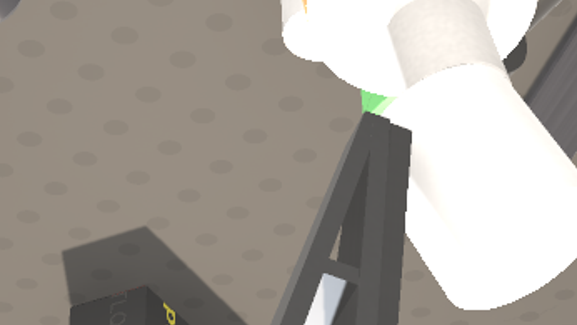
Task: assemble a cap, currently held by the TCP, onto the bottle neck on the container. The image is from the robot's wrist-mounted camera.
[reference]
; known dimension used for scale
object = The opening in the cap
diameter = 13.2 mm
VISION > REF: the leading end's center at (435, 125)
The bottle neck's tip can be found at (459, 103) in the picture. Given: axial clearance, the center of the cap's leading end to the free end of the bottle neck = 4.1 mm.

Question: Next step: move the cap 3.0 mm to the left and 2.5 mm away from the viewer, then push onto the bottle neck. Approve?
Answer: Not yet. That move goes the wrong way. Tilt the cap's back end 14° to the left and 9° toward the viewer, pivoting on its leading end. Shift the cap 3.0 mm to the right and 2.5 mm away from the viewer. Then slide it straight on.
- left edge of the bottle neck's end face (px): (407, 121)
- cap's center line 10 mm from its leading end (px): (486, 196)
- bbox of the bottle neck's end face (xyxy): [405, 62, 512, 142]
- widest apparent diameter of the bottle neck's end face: 110 px
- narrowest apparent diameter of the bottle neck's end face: 76 px
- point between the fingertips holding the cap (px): (498, 180)
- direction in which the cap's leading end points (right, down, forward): [-0.44, -0.66, 0.61]
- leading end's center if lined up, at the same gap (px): (469, 131)
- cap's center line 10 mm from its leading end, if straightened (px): (459, 197)
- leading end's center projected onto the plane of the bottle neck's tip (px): (426, 97)
